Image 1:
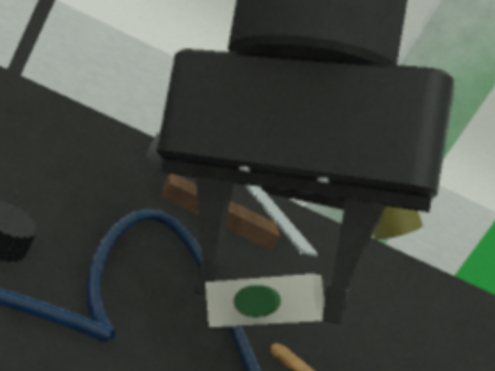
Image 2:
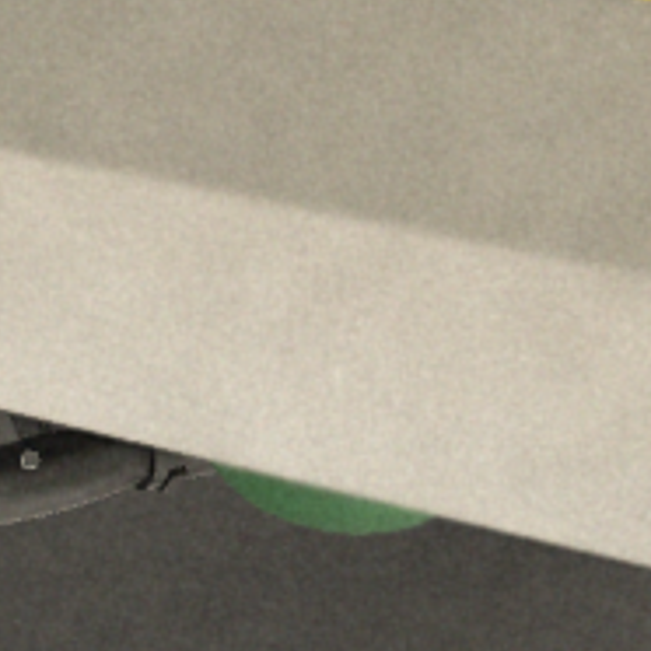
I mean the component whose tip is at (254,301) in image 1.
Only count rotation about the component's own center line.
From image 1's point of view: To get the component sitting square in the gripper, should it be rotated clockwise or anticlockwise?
clockwise

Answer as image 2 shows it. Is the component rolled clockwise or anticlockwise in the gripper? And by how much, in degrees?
clockwise, 16°

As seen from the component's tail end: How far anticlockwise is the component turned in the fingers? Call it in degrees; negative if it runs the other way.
-16
